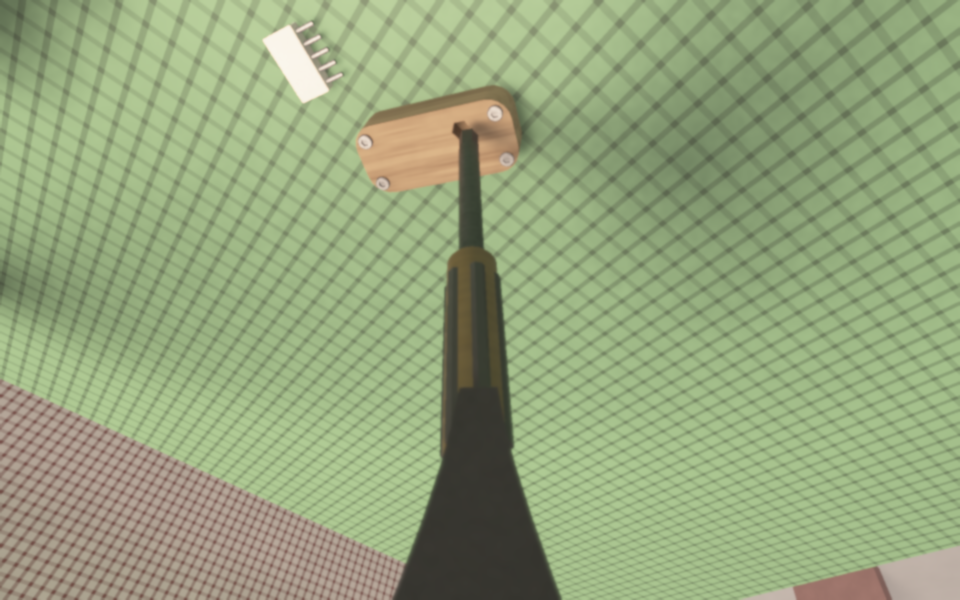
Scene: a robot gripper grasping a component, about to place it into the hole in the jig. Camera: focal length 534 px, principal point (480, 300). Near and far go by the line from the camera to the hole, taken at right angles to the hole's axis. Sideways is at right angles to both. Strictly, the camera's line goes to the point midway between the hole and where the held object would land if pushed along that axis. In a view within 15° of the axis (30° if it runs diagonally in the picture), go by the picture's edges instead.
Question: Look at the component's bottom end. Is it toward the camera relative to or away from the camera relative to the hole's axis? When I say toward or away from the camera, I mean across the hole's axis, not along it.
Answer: toward

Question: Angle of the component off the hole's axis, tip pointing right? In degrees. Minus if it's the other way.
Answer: -10.0

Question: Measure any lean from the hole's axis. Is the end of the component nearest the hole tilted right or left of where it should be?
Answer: left

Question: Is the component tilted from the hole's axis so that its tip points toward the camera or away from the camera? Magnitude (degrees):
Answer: 1.0 degrees toward

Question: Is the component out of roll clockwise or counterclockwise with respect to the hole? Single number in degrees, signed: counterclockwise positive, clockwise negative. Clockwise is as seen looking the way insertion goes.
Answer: -5.3

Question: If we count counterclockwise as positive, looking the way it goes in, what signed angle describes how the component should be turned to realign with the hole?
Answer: 5.3°

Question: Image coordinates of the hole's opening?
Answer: (461, 130)

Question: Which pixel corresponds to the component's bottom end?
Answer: (468, 136)

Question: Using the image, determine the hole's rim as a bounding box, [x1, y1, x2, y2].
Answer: [452, 121, 470, 139]

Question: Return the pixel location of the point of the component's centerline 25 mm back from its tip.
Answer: (469, 171)

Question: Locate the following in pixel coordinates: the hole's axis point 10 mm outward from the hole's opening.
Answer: (457, 141)

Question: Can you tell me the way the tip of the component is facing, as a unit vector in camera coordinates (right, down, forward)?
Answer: [-0.03, -0.71, 0.70]

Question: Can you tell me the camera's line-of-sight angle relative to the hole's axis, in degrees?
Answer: 25.0

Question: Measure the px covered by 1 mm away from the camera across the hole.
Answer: 2.4

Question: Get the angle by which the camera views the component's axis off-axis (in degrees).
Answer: 28.1

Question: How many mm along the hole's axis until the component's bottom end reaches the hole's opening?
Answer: 8.1 mm

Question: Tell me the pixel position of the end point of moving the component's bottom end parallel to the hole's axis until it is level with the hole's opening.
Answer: (471, 127)
